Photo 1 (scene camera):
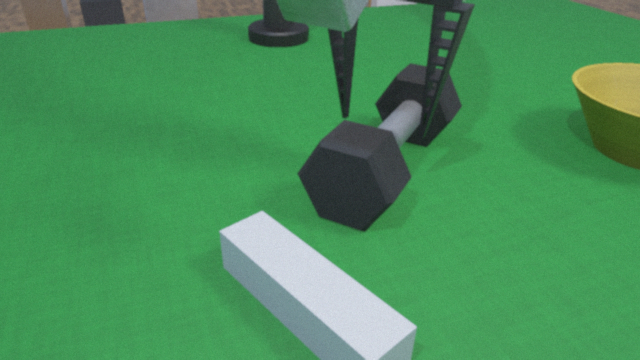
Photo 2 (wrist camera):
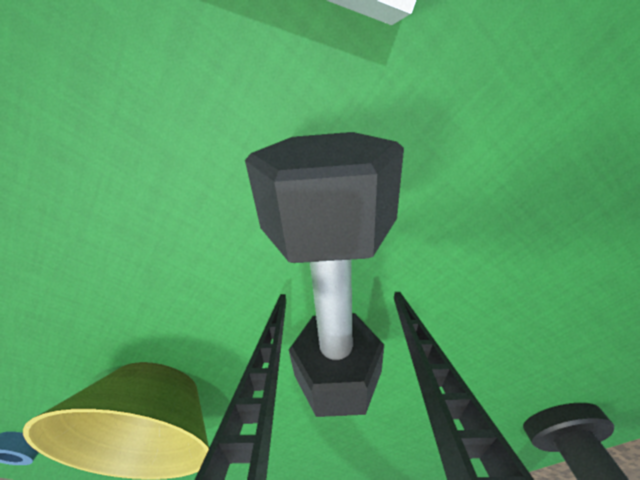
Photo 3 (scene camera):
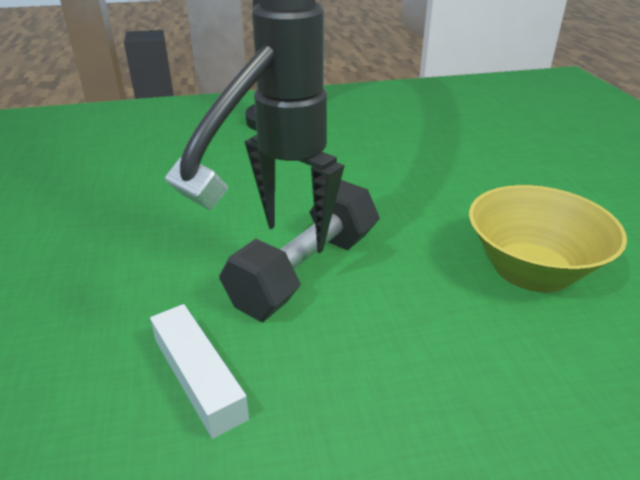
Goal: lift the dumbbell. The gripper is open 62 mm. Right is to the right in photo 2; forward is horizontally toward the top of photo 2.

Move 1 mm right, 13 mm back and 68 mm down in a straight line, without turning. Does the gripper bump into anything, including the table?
Yes.
